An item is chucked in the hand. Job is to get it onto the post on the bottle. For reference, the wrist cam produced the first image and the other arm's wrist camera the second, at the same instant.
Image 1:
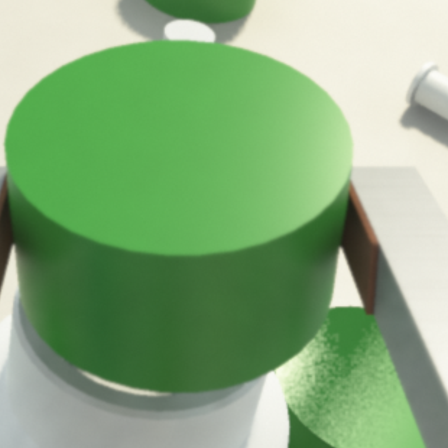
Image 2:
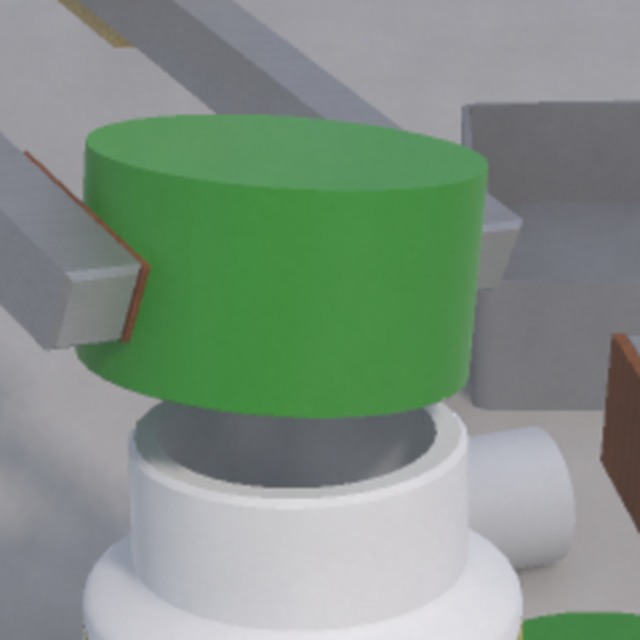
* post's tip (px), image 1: (146, 310)
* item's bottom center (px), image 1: (175, 270)
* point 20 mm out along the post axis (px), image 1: (163, 222)
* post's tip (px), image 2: (296, 430)
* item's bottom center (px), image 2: (270, 360)
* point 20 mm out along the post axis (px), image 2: (292, 289)
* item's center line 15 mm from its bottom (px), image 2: (278, 249)
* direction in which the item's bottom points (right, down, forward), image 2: [-0.05, 0.97, 0.26]
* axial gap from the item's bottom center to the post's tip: 11 mm
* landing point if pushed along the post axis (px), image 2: (272, 435)
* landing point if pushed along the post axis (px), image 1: (165, 316)
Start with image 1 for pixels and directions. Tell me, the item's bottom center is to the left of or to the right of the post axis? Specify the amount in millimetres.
right, 3 mm
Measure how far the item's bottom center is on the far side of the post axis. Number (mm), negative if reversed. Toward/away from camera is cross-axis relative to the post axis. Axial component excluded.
0
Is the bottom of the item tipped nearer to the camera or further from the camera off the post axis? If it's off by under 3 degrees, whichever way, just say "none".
none
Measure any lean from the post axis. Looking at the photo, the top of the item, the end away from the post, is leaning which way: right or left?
left
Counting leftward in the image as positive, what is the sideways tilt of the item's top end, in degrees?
8°
